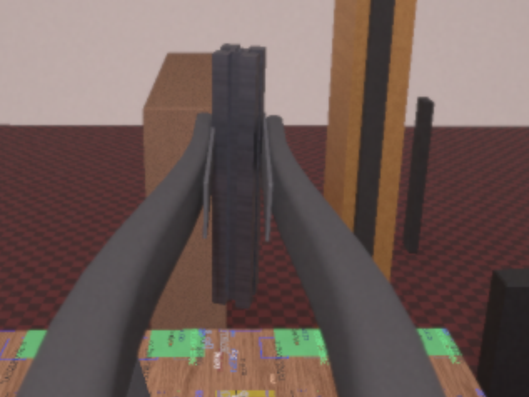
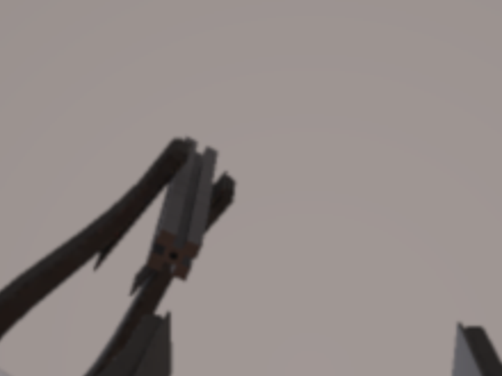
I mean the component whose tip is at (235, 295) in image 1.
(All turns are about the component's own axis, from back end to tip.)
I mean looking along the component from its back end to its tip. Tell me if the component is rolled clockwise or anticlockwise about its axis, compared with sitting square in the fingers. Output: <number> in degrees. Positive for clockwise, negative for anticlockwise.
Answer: 15
